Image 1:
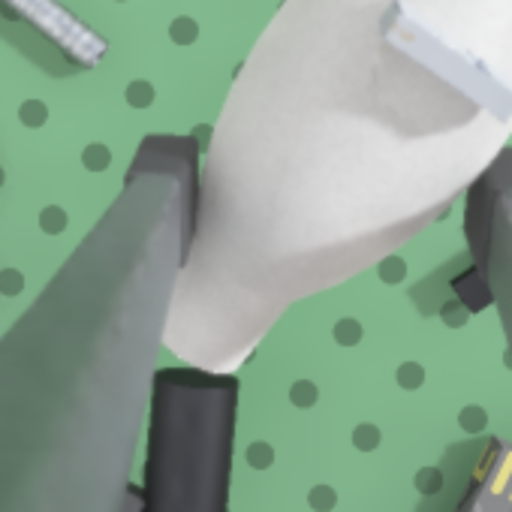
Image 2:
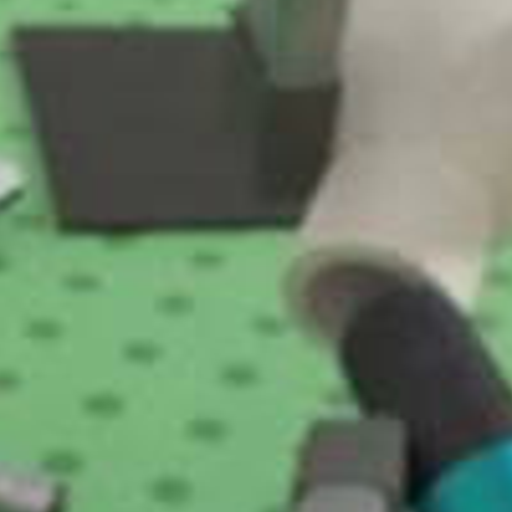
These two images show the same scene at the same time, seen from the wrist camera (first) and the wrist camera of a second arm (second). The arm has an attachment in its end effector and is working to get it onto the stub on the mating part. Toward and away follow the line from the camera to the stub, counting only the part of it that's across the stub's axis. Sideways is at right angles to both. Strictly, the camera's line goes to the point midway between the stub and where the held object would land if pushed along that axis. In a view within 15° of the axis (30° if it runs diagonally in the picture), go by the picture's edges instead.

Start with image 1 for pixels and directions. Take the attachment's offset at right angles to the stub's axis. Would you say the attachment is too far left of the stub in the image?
Yes

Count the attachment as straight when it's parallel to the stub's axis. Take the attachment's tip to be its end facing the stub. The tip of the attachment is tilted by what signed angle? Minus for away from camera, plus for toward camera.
-22°

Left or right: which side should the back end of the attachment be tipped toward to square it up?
Left

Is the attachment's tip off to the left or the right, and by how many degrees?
The left, 29°

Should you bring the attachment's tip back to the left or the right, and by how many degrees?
The right, 29°
